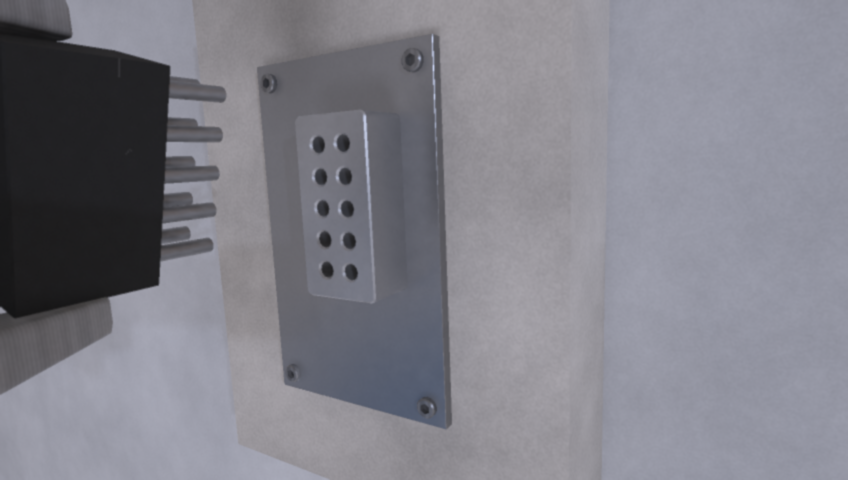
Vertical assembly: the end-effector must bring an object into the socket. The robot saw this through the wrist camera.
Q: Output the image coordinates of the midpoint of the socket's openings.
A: [333, 208]
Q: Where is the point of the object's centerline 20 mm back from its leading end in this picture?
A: [103, 171]
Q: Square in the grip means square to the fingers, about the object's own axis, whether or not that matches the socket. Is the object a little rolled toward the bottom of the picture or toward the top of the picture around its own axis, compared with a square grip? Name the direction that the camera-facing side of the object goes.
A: down
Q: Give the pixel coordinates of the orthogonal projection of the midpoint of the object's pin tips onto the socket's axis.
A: [241, 222]
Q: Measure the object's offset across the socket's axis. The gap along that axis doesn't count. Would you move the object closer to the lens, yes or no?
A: Yes
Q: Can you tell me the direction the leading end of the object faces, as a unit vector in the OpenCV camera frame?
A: [0.52, -0.15, 0.84]
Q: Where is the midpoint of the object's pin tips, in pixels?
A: [202, 168]
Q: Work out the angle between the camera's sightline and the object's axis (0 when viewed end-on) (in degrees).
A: 55 degrees
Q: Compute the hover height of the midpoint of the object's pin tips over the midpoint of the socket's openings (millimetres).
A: 28.1 mm
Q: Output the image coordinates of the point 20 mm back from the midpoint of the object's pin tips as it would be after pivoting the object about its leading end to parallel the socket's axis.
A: [103, 171]
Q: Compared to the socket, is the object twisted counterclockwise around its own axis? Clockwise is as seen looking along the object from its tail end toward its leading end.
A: no
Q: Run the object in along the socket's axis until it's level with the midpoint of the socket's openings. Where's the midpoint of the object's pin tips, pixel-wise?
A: [299, 164]
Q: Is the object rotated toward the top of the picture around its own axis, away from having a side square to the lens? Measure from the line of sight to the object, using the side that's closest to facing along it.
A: no
